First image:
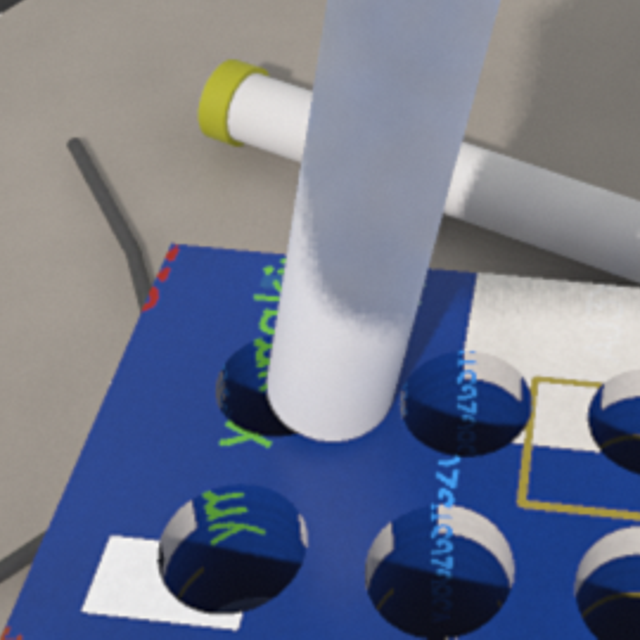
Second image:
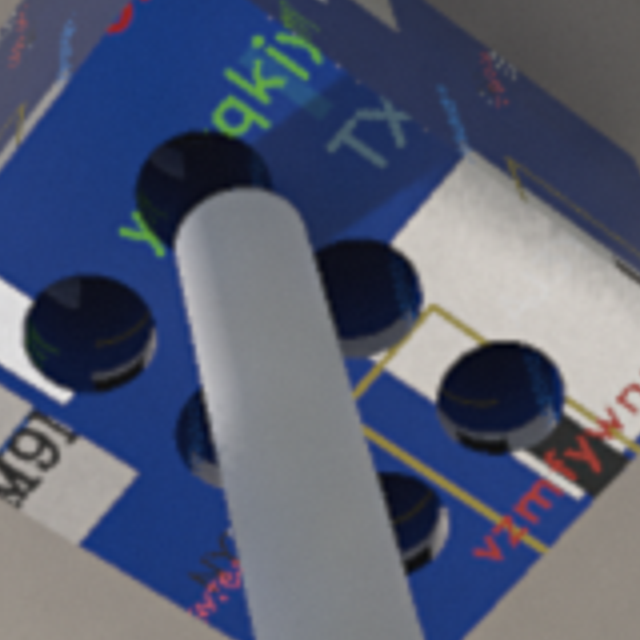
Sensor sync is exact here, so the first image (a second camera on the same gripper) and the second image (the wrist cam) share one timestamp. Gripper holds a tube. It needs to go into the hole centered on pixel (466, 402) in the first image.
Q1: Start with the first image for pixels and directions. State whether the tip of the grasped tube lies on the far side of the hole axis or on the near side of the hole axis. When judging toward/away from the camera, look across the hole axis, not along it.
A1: Far side

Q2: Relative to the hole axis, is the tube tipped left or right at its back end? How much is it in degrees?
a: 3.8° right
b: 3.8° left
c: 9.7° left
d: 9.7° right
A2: d

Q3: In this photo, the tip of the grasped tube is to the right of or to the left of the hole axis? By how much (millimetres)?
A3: Left, 14.0 mm

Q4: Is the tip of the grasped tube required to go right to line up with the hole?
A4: Yes

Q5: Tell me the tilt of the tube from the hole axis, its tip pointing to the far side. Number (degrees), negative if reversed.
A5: 6.4

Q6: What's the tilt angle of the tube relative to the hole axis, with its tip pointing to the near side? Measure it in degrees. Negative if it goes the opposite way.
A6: -6.4
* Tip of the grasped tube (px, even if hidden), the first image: (329, 390)
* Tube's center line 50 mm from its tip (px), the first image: (406, 30)
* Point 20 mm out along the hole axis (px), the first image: (468, 264)
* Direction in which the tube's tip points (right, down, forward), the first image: [-0.21, 0.72, 0.66]
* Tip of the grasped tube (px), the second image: (239, 238)
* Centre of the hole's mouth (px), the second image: (356, 298)
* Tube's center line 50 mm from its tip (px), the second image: (324, 582)
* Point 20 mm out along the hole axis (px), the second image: (374, 392)
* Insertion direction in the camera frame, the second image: [-0.07, -0.44, 0.90]
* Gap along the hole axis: 1.3 mm
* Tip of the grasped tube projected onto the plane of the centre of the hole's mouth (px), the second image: (239, 233)
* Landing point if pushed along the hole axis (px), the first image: (330, 398)
